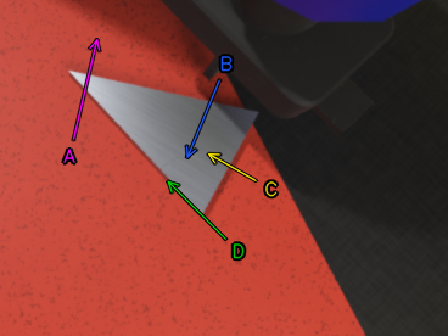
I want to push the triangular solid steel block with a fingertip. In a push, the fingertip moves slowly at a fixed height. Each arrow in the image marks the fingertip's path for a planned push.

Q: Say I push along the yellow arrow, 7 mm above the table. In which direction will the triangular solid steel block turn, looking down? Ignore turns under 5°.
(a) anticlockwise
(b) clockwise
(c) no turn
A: c
